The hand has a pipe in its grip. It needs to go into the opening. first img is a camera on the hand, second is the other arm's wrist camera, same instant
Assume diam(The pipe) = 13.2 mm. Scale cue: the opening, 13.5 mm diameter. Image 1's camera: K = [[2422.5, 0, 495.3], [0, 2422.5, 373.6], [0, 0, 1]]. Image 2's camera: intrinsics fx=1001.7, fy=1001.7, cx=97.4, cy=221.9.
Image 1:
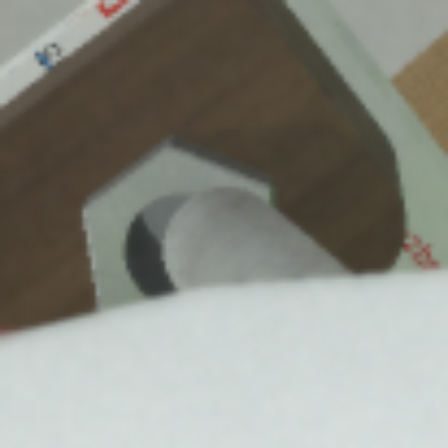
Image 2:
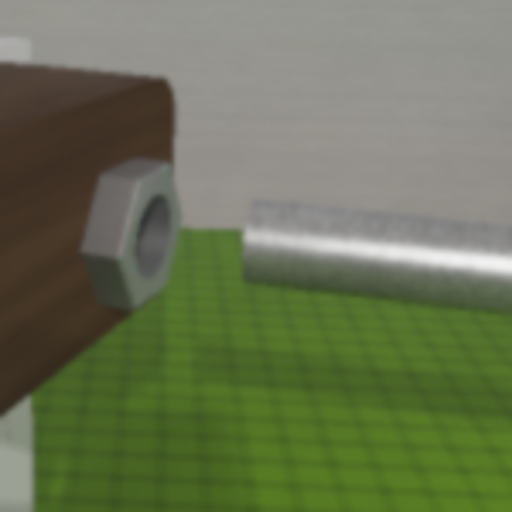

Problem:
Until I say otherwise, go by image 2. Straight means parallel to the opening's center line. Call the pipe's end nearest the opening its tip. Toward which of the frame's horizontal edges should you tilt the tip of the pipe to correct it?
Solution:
Toward the top edge
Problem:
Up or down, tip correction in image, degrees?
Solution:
Up 3°
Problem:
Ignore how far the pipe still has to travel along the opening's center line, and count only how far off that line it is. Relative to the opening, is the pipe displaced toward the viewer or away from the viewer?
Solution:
Away from the viewer
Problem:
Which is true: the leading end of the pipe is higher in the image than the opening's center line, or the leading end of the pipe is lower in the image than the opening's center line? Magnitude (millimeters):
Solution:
1.8 mm higher
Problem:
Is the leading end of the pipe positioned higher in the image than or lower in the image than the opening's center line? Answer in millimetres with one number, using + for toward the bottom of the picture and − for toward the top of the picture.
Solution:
-1.8
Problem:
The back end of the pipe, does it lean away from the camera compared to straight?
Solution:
Yes
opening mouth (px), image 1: [185, 252]
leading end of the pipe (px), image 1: [226, 249]
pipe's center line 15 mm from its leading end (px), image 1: [242, 268]
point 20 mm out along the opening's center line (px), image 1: [175, 297]
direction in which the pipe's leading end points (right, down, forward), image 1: [-0.21, -0.17, 0.96]
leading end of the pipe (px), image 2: [249, 241]
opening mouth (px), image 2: [153, 236]
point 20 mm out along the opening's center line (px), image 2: [277, 258]
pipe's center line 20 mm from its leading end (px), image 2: [382, 256]
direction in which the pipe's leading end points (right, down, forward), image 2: [-0.96, -0.11, 0.27]
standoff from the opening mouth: 13.6 mm
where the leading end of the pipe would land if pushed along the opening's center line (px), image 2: [169, 227]
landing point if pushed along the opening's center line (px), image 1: [230, 221]
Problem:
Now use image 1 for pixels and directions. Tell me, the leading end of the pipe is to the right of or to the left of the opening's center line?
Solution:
right
